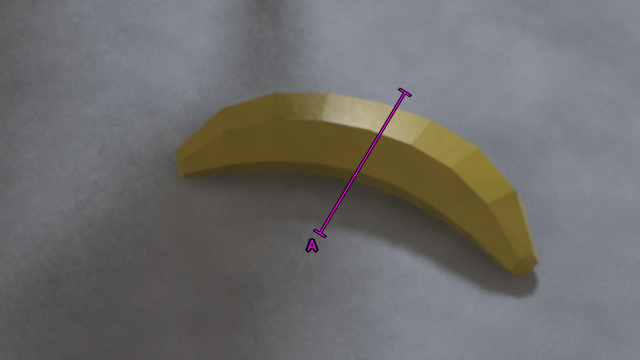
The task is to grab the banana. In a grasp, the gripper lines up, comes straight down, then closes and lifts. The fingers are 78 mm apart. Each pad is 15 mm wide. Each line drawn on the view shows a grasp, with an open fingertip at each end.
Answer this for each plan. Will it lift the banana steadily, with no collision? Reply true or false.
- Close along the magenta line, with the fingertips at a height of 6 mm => true
